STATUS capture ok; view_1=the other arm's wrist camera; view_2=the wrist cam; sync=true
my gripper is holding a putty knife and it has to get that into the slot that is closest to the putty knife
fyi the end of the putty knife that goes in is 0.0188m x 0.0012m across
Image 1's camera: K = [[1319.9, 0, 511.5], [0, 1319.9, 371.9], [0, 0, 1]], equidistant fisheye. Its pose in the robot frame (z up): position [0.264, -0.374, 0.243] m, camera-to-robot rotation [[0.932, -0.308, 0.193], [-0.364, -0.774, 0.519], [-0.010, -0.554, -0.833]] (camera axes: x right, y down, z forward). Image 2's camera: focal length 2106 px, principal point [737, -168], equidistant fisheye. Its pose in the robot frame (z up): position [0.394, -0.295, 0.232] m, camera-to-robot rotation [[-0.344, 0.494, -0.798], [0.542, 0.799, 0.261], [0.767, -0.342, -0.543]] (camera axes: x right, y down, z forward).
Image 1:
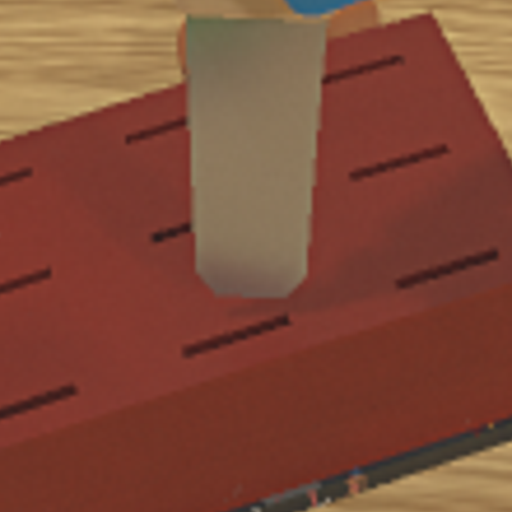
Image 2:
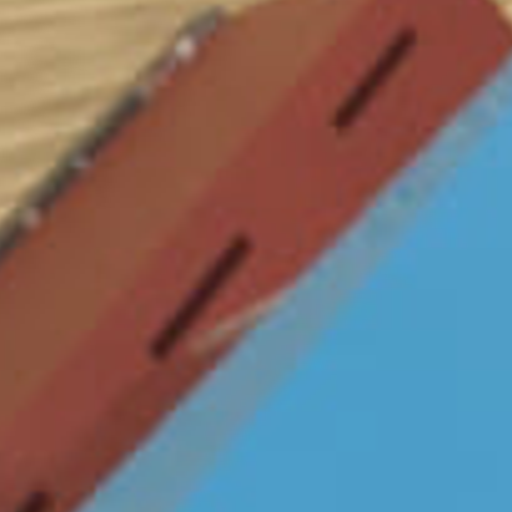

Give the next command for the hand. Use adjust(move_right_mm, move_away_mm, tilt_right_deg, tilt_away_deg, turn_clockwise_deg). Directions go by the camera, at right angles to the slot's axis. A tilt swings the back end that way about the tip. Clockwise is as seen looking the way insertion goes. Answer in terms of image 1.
adjust(-4.6, -1.7, -8, 8, -17)

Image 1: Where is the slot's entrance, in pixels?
[236, 336]

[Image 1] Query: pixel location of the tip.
[251, 295]

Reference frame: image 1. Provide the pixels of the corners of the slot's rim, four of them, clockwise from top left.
[181, 347], [287, 313], [290, 324], [184, 358]

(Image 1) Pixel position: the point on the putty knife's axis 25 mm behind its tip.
[252, 213]

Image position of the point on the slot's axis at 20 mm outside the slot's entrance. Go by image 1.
[214, 267]

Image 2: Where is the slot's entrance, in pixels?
[202, 296]

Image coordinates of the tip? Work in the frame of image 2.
[233, 322]

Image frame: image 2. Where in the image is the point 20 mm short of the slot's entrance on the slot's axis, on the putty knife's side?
[319, 258]

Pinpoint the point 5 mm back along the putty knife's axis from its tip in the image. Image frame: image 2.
[254, 313]

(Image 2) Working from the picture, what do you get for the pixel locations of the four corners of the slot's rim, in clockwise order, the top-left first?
[241, 229], [255, 247], [161, 367], [146, 349]

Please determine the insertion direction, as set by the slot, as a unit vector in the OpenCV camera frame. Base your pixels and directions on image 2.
[-0.77, 0.34, 0.54]

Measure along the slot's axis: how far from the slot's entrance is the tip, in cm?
0.78 cm

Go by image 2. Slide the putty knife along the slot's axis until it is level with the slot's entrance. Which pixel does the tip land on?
[189, 336]

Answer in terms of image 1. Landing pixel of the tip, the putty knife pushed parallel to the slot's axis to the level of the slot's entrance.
[258, 321]
